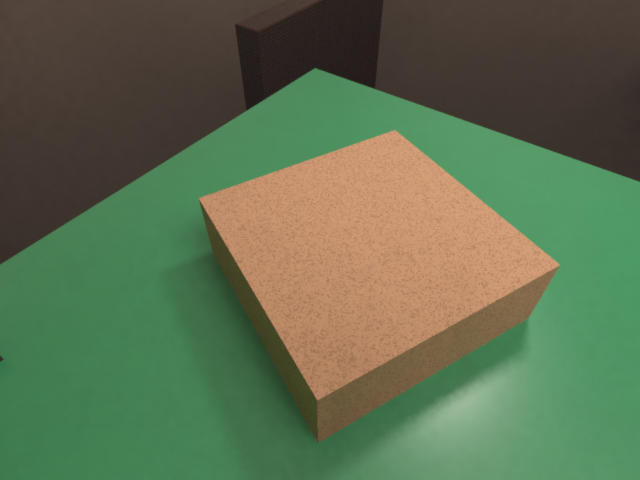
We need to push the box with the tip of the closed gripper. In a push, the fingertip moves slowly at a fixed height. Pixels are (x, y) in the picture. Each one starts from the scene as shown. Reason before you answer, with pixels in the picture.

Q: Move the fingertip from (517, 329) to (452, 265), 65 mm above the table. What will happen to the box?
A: Center of mass: (363, 257)
Looking along the push, its line passes 37 mm right of the center of mass.
Pushing on the right turns it counterclockwise.
Answer: It slides, and turns counterclockwise by about 10° (seen from above).

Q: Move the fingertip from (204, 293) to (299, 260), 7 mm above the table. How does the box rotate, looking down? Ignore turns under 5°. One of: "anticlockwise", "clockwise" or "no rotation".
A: Center of mass: (363, 257)
Looking along the push, its line passes 42 mm left of the center of mass.
Pushing on the left turns it clockwise.
Answer: clockwise
